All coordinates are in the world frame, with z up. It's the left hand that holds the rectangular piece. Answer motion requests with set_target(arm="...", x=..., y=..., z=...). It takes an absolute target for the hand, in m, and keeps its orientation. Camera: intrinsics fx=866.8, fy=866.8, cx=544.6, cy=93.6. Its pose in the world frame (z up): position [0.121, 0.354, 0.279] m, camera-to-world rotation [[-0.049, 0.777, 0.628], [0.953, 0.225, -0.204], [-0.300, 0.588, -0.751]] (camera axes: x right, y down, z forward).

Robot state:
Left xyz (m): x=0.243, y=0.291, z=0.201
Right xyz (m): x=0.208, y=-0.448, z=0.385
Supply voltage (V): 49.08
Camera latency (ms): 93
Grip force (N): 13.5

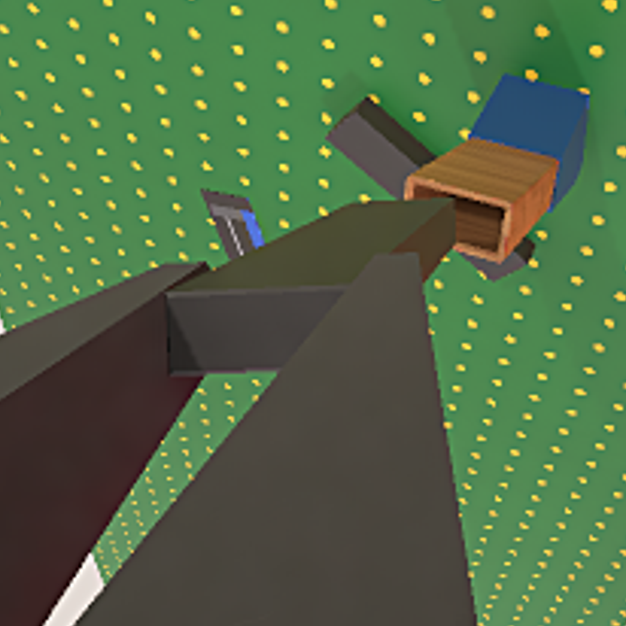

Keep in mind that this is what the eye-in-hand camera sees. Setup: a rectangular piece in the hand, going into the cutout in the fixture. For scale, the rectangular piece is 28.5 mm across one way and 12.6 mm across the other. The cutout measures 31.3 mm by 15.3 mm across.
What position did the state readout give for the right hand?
x=0.208, y=-0.448, z=0.385

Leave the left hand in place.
set_target(arm="left", x=0.243, y=0.291, z=0.201)

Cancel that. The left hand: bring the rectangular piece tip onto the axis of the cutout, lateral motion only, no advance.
set_target(arm="left", x=0.251, y=0.294, z=0.205)

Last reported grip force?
13.5 N
